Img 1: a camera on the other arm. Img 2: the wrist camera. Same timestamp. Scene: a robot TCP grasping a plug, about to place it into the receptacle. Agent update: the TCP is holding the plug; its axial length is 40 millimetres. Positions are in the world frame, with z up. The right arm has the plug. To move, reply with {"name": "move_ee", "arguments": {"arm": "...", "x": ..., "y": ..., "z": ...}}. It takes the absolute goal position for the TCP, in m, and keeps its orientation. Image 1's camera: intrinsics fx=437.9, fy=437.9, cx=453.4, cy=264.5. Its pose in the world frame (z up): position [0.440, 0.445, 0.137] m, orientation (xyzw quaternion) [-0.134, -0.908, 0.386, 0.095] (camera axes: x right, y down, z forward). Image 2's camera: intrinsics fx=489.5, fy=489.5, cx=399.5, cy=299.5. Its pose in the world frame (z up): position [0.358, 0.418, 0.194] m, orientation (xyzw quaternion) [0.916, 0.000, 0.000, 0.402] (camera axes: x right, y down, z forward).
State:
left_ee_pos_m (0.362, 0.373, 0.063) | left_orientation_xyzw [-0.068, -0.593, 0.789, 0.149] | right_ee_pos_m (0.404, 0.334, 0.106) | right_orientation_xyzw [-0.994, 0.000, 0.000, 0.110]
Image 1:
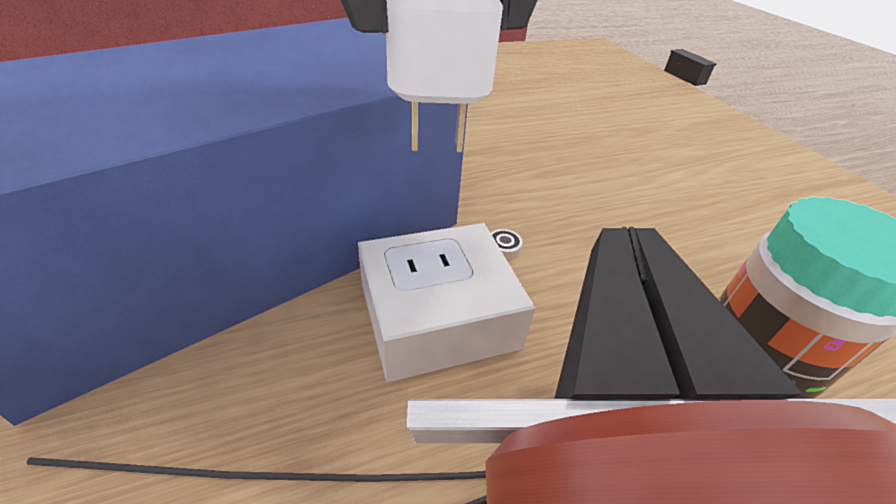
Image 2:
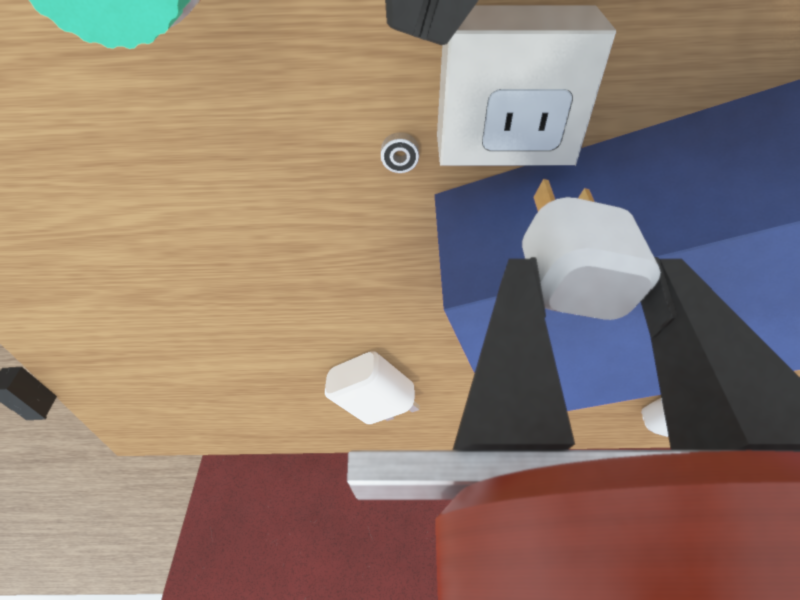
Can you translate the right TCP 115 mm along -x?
{"name": "move_ee", "arguments": {"arm": "right", "x": 0.289, "y": 0.334, "z": 0.106}}
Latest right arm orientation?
[-0.994, 0.000, 0.000, 0.110]
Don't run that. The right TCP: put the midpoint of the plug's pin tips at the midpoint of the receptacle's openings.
{"name": "move_ee", "arguments": {"arm": "right", "x": 0.404, "y": 0.329, "z": 0.055}}
